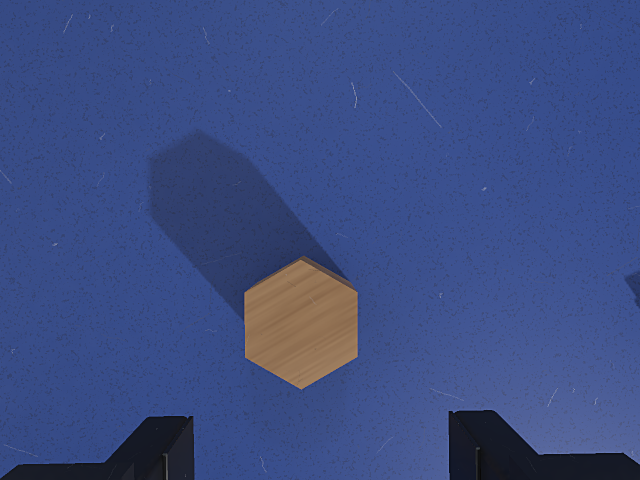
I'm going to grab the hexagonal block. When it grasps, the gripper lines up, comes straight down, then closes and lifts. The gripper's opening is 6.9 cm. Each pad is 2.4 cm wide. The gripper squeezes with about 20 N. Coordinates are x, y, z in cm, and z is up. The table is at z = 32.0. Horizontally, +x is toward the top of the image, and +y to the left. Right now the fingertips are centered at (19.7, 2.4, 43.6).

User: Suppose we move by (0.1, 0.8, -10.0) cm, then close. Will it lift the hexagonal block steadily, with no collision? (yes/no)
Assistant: yes
